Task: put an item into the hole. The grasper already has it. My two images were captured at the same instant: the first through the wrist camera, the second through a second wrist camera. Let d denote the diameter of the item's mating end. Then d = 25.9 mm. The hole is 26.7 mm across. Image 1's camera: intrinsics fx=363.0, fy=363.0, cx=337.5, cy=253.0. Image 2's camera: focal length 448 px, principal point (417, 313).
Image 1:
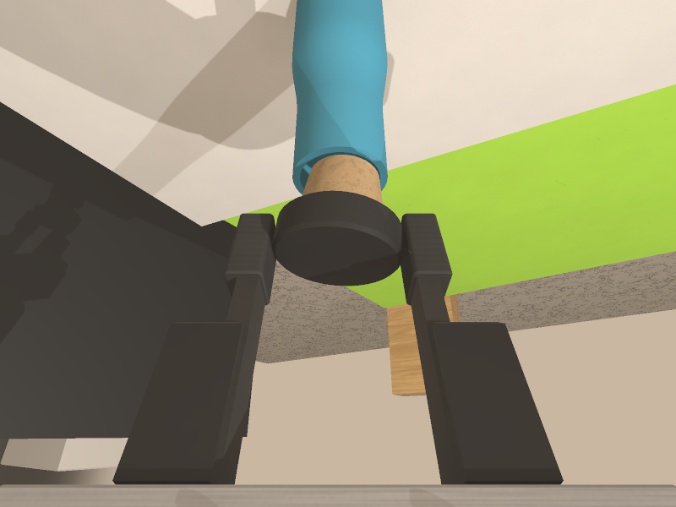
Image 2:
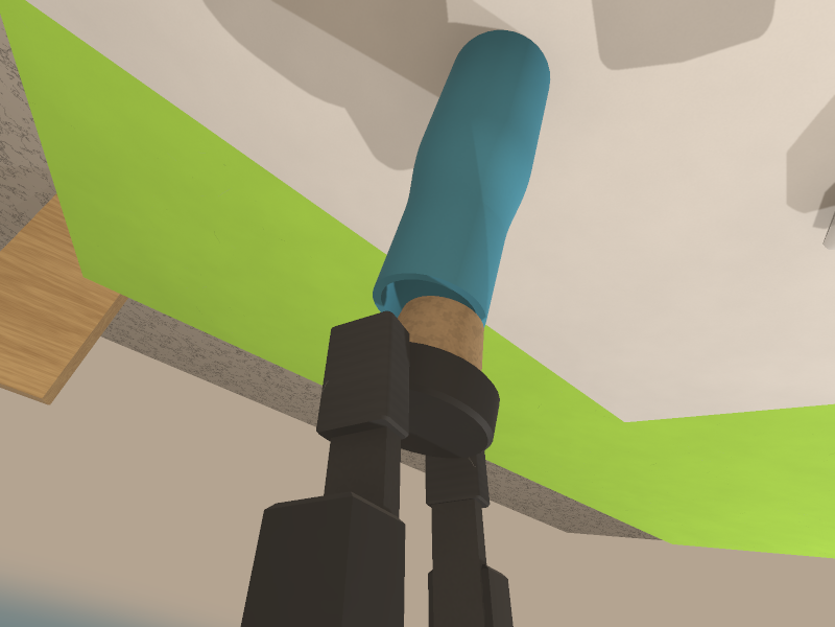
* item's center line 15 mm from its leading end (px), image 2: (427, 372)
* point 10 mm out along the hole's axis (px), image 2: (418, 342)
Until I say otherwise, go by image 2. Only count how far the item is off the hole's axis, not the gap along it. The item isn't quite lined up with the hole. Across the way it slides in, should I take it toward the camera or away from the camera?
away
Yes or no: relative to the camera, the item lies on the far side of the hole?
No
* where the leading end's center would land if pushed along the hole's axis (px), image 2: (445, 312)
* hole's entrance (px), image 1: (340, 179)
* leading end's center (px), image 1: (344, 179)
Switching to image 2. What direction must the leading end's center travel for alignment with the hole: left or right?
left
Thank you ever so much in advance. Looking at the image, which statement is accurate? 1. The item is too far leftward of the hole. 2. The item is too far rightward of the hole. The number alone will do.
2
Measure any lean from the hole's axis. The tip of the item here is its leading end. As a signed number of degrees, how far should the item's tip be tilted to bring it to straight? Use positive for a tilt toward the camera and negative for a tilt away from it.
+6°
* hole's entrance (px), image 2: (428, 310)
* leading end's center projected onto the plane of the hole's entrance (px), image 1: (344, 171)
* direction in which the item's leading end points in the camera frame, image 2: [0.27, -0.77, 0.58]
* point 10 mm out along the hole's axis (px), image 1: (340, 205)
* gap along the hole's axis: 3.6 mm
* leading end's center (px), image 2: (442, 323)
